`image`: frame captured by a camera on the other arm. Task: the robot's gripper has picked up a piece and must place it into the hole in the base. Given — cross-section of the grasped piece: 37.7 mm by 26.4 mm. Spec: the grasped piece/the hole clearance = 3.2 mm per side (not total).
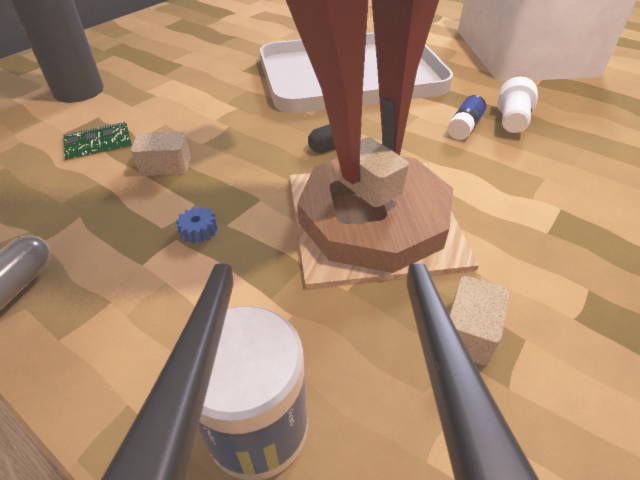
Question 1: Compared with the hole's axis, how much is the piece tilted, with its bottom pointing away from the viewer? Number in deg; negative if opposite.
-1
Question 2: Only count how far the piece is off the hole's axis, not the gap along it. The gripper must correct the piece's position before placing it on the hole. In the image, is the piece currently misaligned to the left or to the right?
To the right
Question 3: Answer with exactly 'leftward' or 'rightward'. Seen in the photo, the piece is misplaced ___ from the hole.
rightward
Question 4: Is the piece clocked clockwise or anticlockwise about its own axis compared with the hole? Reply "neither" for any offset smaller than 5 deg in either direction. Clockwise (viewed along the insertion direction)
anticlockwise
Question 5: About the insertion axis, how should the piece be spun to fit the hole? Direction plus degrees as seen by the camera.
CW 31°
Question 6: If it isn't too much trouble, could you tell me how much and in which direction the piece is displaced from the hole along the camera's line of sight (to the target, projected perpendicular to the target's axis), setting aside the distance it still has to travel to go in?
3.2 mm away from the camera
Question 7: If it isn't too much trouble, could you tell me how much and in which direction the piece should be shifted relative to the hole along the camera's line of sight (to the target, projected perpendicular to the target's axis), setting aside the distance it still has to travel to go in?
3.2 mm toward the camera
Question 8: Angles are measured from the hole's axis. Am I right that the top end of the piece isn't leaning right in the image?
No
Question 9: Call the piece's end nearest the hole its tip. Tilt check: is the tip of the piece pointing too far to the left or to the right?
left
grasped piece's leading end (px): (370, 185)
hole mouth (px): (357, 199)
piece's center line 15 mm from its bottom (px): (373, 166)
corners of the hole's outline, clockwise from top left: (327, 181), (374, 177), (389, 219), (338, 224)
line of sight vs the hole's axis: 50 deg
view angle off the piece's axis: 53 deg
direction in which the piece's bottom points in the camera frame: [-0.04, 0.71, 0.70]
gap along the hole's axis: 10.0 mm
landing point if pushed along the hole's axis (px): (369, 197)
